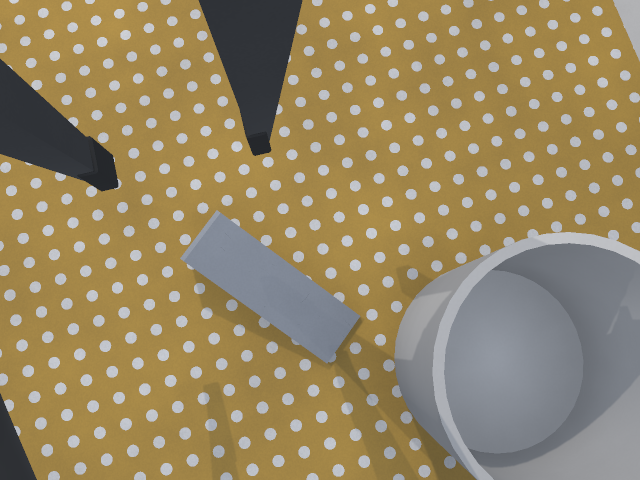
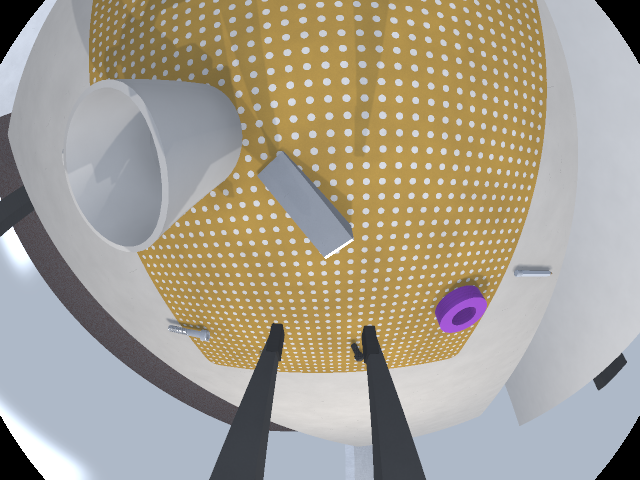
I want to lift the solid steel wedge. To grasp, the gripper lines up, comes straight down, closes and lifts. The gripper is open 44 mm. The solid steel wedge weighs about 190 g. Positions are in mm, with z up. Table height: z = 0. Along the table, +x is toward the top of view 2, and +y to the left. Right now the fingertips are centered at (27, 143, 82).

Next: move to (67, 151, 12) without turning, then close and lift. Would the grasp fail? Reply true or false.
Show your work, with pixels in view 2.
Open fingertips: (283, 211) and (345, 212)
Their height above the table: 12 mm
Way in: clear.
The fingers overlap it by 5 mm from their tips.
They meet a corner or a slope.
That's too steep for friction to hold.
Answer: true

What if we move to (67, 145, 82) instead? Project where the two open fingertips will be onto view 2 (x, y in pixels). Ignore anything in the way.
(270, 277) and (369, 279)

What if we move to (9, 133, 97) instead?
(300, 367) and (376, 367)

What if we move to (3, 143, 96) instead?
(285, 369) and (358, 371)

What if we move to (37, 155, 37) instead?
(274, 266) and (338, 267)

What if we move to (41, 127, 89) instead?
(311, 325) and (398, 324)

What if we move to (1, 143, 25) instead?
(297, 291) and (351, 292)

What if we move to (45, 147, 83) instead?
(272, 310) and (359, 312)

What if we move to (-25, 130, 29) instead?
(312, 315) and (362, 315)
